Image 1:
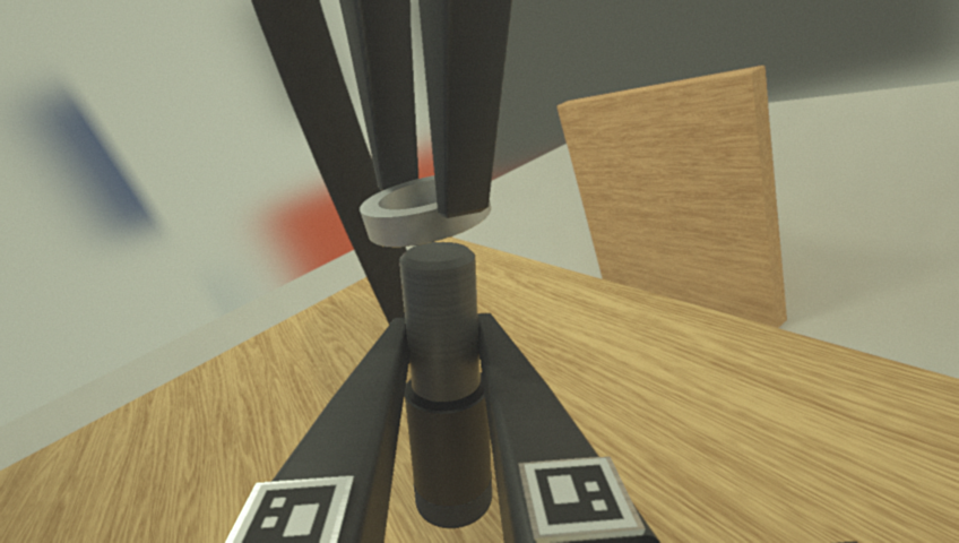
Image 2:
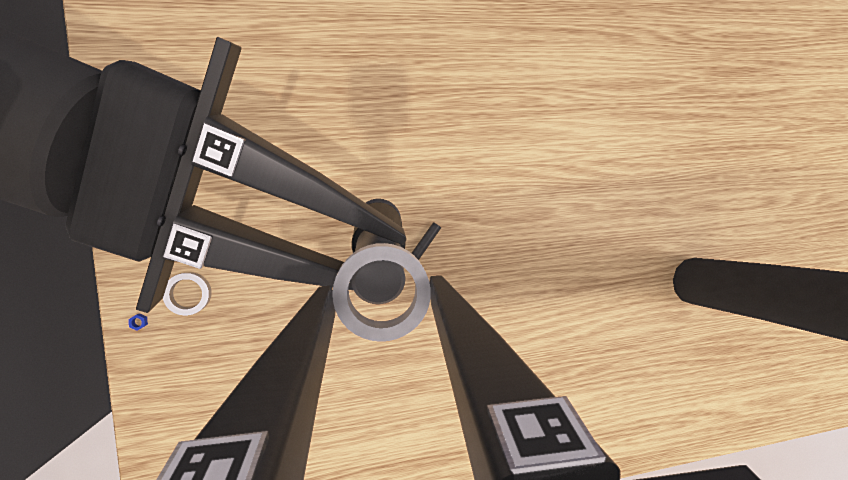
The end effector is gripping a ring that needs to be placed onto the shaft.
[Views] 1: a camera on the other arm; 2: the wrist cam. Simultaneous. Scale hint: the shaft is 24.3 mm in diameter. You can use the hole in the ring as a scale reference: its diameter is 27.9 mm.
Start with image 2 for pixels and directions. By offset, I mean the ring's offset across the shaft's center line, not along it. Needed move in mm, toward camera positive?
-1 mm
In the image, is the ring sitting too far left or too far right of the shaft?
Right
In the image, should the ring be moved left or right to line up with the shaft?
Left
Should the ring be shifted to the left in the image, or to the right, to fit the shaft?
It should be shifted to the left.
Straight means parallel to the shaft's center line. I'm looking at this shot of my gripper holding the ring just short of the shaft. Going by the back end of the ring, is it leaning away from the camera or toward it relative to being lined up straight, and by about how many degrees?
Toward the camera, 11°
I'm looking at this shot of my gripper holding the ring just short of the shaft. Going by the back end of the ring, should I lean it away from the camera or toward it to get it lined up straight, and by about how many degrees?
Away from the camera, 11°
